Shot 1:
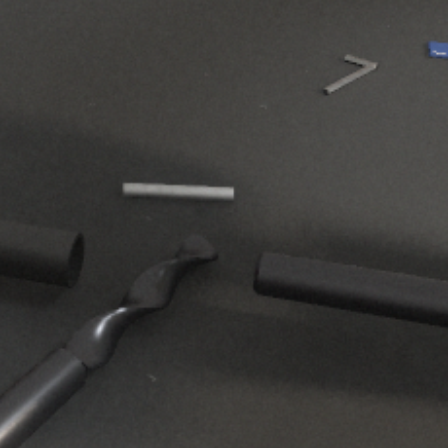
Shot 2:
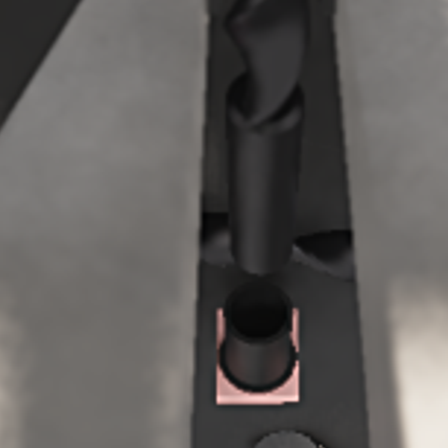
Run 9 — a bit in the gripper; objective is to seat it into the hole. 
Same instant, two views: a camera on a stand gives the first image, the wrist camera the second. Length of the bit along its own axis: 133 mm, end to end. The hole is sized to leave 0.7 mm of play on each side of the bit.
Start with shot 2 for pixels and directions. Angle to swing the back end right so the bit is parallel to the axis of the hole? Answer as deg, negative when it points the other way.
0
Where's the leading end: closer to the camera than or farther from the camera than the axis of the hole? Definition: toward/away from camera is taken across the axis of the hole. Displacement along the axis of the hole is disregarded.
Closer
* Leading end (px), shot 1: [256, 272]
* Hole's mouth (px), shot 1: [76, 260]
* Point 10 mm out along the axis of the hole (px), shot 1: [106, 265]
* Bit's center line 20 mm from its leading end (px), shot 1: [324, 283]
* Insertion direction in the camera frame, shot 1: [-0.96, -0.13, 0.23]
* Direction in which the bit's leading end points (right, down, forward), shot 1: [-0.96, -0.13, 0.23]
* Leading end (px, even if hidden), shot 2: [261, 248]
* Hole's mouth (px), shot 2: [258, 312]
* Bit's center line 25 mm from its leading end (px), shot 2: [262, 194]
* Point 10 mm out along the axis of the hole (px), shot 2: [258, 298]
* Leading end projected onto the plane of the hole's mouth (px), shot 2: [259, 338]
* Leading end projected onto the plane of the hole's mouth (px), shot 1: [75, 241]
